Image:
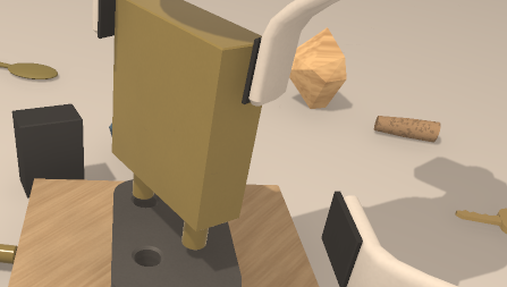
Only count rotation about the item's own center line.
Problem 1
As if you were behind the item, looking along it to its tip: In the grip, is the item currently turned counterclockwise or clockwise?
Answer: clockwise
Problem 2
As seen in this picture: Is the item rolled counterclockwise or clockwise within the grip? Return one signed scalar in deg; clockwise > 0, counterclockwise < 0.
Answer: 13
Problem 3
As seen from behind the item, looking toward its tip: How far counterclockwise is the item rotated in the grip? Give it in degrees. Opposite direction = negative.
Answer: -13
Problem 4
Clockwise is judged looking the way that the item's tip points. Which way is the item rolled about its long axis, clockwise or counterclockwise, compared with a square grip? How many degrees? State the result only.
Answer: 13° clockwise
